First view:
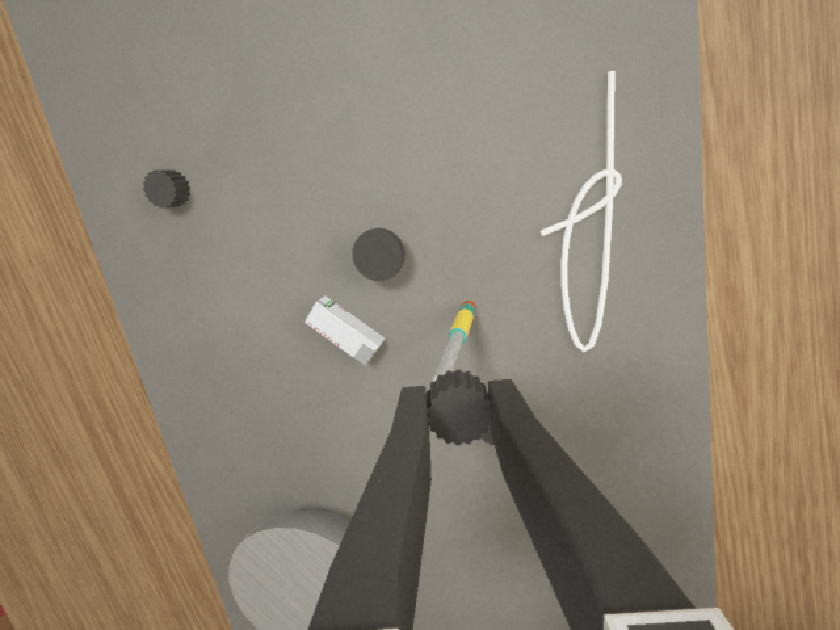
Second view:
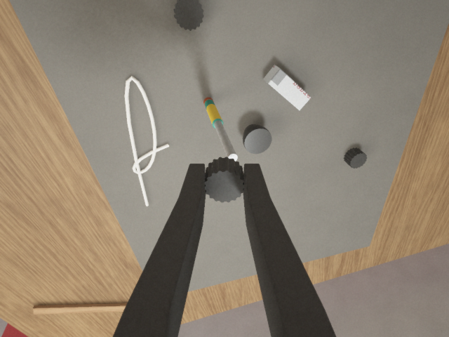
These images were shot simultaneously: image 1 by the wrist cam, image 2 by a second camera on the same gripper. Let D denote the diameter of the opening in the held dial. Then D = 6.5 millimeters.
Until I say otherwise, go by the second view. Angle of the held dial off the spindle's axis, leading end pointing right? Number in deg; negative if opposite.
11

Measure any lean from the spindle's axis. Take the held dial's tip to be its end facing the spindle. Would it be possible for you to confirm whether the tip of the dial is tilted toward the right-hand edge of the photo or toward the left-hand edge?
It is tilted toward the right-hand edge.

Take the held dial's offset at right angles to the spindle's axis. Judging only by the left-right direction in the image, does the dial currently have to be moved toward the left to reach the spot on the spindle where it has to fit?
No

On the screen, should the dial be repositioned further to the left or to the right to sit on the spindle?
It should be repositioned further to the right.
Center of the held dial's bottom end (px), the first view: (456, 397)
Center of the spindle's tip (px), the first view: (440, 381)
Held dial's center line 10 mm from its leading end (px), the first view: (459, 411)
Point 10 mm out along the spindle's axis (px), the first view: (436, 393)
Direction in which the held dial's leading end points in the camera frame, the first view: [0.00, -0.28, 0.96]
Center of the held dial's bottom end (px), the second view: (224, 172)
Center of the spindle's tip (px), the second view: (232, 158)
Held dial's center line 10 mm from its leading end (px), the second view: (224, 183)
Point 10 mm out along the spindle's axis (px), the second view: (236, 166)
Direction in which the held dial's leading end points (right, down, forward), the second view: [0.00, -0.57, 0.82]
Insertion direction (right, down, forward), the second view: [-0.20, -0.55, 0.81]
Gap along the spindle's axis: 14.2 mm
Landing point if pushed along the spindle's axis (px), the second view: (219, 159)
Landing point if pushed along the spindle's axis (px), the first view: (461, 381)
